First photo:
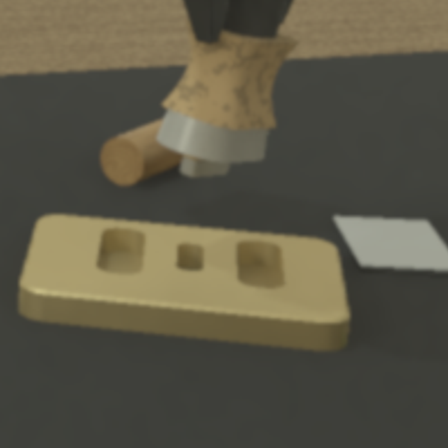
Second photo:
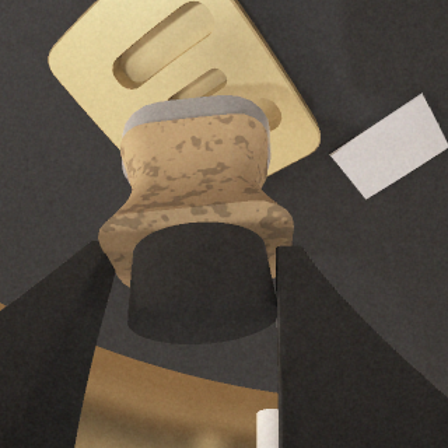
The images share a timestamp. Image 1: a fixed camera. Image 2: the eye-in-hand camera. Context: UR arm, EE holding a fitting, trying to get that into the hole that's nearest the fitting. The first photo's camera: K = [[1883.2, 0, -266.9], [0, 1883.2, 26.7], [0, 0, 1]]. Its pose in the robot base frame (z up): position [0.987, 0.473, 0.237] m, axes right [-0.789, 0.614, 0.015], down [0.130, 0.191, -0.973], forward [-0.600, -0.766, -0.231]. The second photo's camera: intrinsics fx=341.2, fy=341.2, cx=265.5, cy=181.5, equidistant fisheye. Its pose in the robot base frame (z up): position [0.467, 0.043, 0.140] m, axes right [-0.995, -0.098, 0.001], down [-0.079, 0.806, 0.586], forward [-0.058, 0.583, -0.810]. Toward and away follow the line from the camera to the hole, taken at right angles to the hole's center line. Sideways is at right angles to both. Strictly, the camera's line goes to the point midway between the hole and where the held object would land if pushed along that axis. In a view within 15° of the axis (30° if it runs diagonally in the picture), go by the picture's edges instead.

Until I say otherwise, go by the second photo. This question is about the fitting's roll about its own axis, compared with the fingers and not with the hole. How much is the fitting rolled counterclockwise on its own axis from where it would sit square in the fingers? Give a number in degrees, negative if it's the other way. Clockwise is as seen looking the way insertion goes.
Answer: -1
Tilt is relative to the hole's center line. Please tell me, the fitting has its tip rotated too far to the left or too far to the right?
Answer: Too far to the left.
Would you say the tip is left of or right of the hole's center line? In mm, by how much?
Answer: right, 4.4 mm
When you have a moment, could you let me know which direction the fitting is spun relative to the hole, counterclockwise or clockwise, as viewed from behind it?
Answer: Clockwise
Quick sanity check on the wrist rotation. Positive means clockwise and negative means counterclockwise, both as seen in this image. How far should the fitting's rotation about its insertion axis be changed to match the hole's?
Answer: -32°
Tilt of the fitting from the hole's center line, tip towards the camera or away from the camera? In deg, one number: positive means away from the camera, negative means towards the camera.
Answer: -1
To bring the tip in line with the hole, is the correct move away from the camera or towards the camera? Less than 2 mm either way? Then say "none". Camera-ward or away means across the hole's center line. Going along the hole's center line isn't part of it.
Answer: away
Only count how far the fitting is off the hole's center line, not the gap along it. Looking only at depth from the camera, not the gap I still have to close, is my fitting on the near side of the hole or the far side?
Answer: It's on the near side.
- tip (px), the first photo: (203,172)
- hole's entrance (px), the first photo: (190,256)
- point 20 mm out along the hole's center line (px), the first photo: (194,201)
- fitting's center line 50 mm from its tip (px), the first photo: (242,31)
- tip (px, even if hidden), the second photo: (195,123)
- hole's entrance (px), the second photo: (195,92)
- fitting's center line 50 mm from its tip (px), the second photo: (198,254)
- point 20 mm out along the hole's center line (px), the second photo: (185,113)
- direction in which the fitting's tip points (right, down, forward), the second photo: [-0.16, -0.67, 0.73]
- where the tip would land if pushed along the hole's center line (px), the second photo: (209,90)
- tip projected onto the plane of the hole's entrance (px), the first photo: (197,252)
